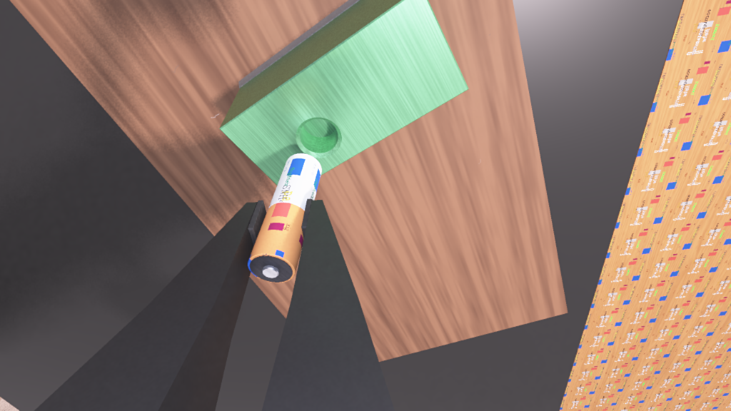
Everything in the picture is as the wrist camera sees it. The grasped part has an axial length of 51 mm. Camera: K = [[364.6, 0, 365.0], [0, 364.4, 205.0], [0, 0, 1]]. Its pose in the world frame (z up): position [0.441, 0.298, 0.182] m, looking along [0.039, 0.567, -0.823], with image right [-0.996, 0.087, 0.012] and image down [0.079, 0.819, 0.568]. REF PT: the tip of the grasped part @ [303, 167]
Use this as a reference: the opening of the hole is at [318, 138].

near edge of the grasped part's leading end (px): [304, 153]
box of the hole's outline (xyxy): [299, 120, 338, 154]
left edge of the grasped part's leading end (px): [286, 164]
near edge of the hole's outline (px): [320, 120]
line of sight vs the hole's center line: 29.1 degrees
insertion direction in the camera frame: [-0.07, -0.63, 0.77]
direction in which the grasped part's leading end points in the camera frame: [0.07, -0.69, 0.72]
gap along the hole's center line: 0.010 m
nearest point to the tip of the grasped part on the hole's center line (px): [318, 151]
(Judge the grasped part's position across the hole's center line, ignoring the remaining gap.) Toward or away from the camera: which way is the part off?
Away from the camera
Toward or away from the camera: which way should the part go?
Toward the camera
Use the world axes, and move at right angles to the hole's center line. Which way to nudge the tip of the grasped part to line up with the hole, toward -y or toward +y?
-y
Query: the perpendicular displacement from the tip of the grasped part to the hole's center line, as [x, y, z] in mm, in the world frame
[-6.8, -6.6, 0.3]
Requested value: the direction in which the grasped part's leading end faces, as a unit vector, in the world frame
[-0.10, -0.14, -0.98]
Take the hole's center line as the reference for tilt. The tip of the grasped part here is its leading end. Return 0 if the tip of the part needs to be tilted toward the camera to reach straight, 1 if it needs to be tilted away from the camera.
1
